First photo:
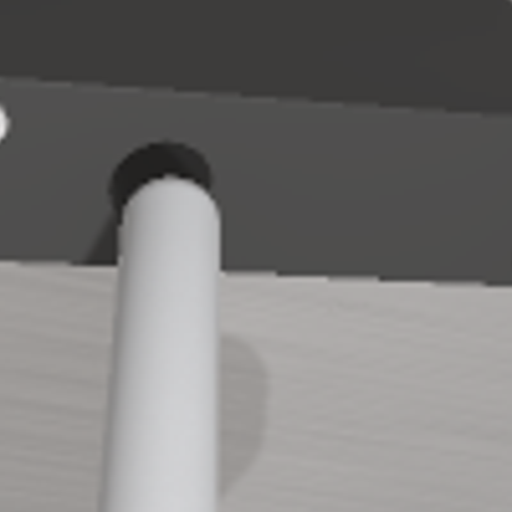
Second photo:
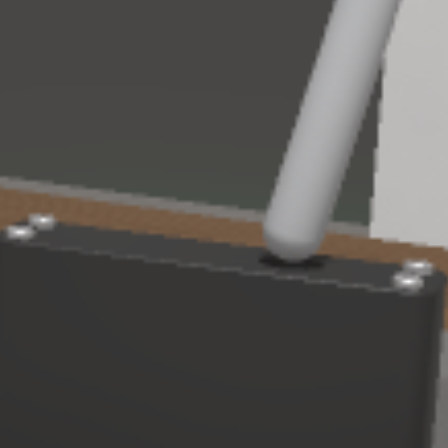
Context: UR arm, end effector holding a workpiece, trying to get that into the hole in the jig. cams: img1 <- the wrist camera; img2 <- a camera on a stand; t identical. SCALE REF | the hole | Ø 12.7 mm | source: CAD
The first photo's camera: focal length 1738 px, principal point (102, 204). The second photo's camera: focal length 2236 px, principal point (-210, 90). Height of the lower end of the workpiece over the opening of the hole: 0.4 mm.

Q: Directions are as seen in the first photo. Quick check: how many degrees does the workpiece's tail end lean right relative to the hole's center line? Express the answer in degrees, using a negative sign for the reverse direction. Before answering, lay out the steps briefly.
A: Tip at (172, 198)
30 mm back along its center line: (164, 361)
If it were straight, that would be at (227, 358)
The difference has a component of 60.8 px left
At about 9.37 px/mm, that's 60.8 / 9.37 = 6.5 mm
Its tail end leans asin(6.5 / 30) = 13° that way, so its tip points right
Final answer: -13

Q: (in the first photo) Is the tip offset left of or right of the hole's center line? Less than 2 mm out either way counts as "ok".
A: ok

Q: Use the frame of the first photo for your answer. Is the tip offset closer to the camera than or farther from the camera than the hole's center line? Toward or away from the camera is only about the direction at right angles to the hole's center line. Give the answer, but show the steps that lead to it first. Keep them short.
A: The first photo: tip at (172, 198), hole at (160, 186)
The second photo: tip at (284, 258), hole at (291, 263)
Let g be the gap along the axis, d the offset away from the first photo's camera, and s the offset to the right in the first photo
s ≈ 0.8 mm
In the first photo it looks 1.9 mm out along the axis: 0.59 g + 0.8 d = 1.9
In the second photo it looks 0.7 mm out along the axis: 0.98 g + 0.18 d - 0.06 s = 0.7
Solving: g = 0.4 mm, d = 2.1 mm
Final answer: farther
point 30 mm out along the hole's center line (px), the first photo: (214, 344)
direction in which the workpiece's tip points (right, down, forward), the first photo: [0.06, -0.58, 0.81]
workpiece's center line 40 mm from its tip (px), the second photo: (348, 62)
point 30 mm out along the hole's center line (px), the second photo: (303, 109)
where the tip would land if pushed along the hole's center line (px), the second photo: (284, 260)
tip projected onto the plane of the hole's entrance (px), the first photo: (171, 196)
